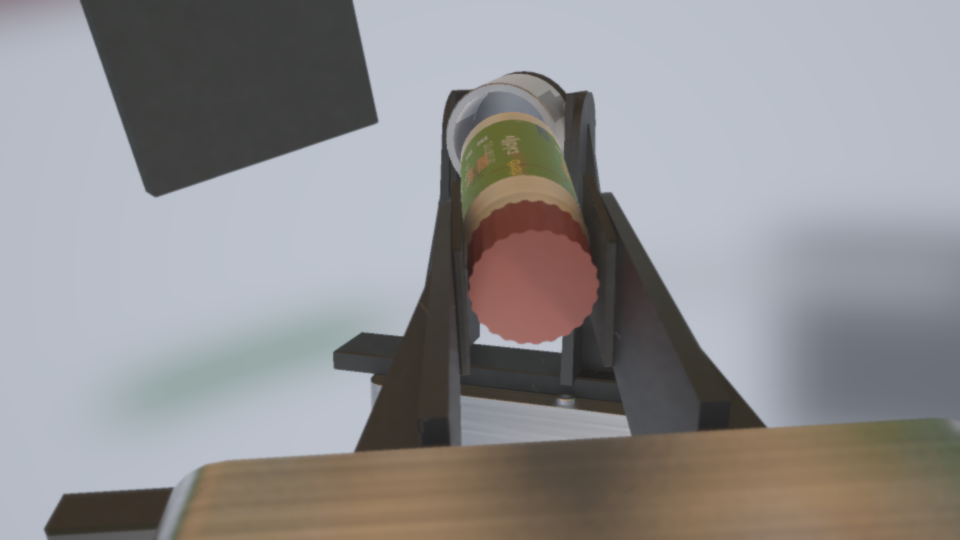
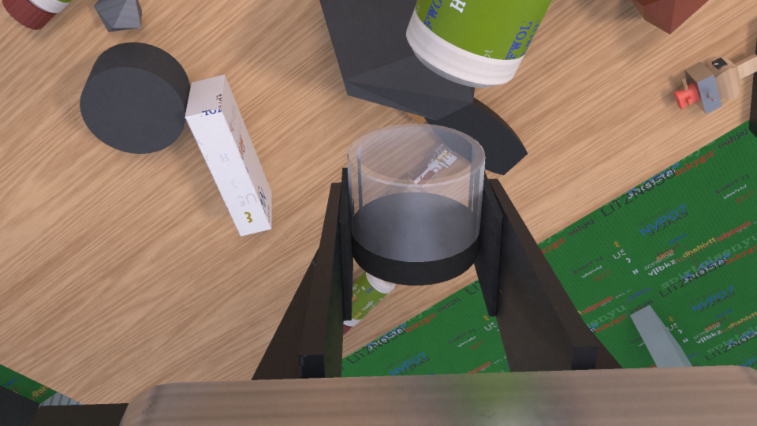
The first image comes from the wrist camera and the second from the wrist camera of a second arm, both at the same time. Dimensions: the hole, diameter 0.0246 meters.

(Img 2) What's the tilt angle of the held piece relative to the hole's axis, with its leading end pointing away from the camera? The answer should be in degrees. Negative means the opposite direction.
7
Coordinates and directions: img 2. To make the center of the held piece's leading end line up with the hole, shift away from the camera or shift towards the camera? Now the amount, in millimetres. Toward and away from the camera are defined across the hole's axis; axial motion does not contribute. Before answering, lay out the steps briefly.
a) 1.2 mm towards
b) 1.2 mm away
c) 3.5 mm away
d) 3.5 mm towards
Img 2: leading end at (456, 60), hole at (415, 151)
Img 1: leading end at (510, 157), hole at (500, 141)
Let g be the gap along the axis, d the offset away from img 2's camera, and s the offset to the right in img 2
s ≈ 7.7 mm
In img 2 it looks 17.7 mm out along the axis: 0.89 g + 0.45 d - 0.01 s = 17.7
In img 1 it looks 0.2 mm out along the axis: 0.33 g - 0.62 d - 0.71 s = 0.2
Solving: g = 19.4 mm, d = 1.2 mm
Answer: a
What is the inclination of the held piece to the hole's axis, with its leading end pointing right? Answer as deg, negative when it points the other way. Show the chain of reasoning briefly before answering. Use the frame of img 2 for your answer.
Leading end at (456, 60)
10 mm back along its center line: (477, 14)
If it were straight, that would be at (459, 8)
The difference has a component of 17.9 px right
At about 5.39 px/mm, that's 17.9 / 5.39 = 3.3 mm
Its back end leans asin(3.3 / 10) = 19° that way, so its leading end points left
Answer: -19
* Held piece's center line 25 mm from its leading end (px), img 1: (518, 201)
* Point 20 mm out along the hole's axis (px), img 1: (476, 158)
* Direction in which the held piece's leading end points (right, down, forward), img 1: [-0.04, -0.47, 0.88]
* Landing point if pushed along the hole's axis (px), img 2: (452, 149)
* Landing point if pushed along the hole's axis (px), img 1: (531, 141)
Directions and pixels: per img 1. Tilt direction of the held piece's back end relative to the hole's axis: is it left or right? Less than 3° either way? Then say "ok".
Right
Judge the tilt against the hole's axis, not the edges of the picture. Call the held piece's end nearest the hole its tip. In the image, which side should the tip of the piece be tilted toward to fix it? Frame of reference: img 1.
Right
